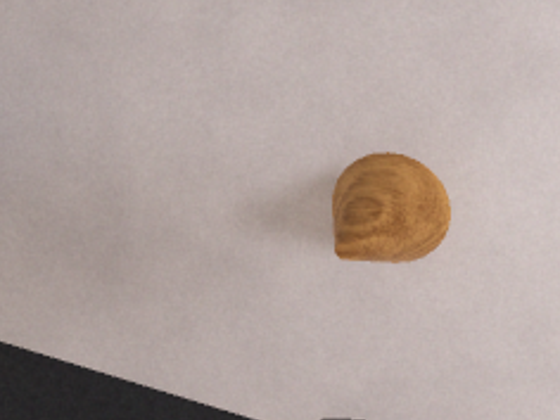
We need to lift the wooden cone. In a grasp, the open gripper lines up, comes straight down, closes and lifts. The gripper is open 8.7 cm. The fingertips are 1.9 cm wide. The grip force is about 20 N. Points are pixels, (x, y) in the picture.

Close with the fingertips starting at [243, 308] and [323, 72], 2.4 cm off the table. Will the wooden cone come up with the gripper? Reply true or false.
false
